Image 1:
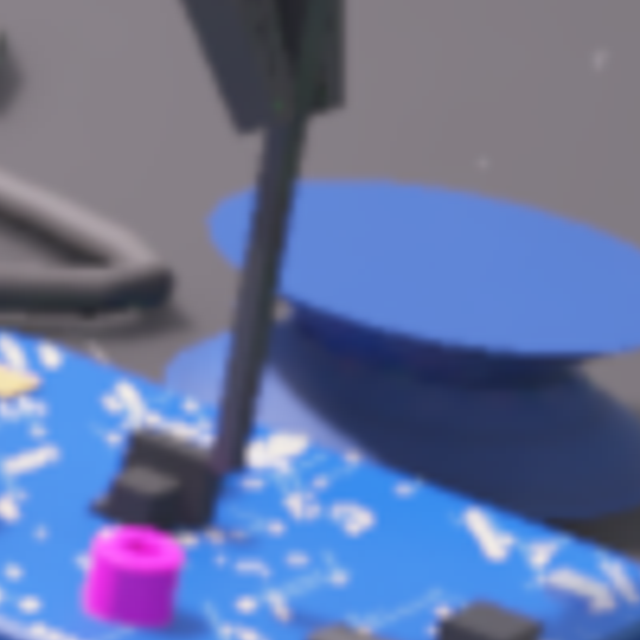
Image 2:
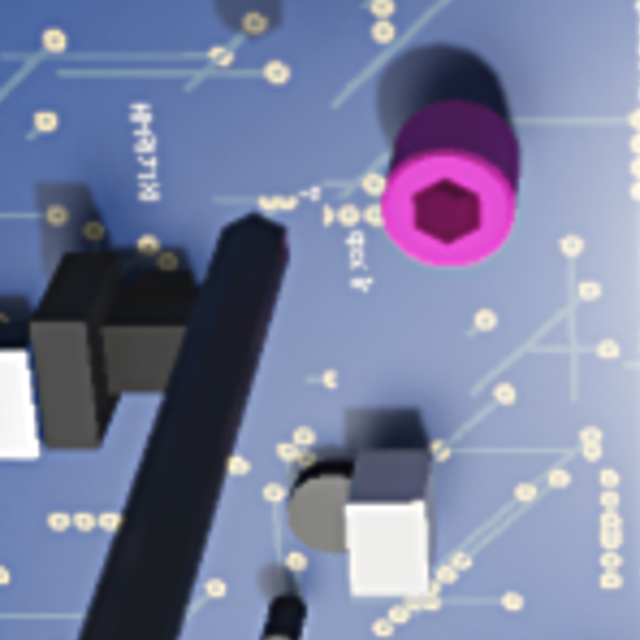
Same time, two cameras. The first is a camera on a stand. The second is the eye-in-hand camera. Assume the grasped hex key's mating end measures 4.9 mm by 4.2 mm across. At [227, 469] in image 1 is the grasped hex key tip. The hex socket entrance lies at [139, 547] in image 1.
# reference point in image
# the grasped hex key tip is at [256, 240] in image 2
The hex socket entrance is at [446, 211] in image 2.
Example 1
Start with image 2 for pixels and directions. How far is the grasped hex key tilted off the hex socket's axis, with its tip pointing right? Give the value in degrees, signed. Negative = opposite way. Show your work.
Tip at [256, 240]
30 mm back along its center line: [146, 583]
If it were straight, that would be at [140, 576]
The difference has a component of 7.9 px right
At about 19.87 px/mm, that's 7.9 / 19.87 = 0.4 mm
Its tail end leans asin(0.4 / 30) = 1° that way, so its tip points left
Answer: -1

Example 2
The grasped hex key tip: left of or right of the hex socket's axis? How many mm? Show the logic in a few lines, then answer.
Tip at [256, 240], hex socket at [446, 211]
Gap along the axis ≈ 6.6 mm
Pushed straight in, it lands at [275, 184]
Its miss has a component of 172.1 px left
Scale that way ≈ 14.74 px/mm
Offset = 172.1 / 14.74 = 11.7 mm
Answer: 11.7 mm left

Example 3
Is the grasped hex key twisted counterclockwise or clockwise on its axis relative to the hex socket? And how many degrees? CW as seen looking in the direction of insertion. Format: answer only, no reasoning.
0°
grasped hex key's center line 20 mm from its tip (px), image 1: [260, 280]
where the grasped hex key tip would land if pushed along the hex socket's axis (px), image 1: [215, 530]
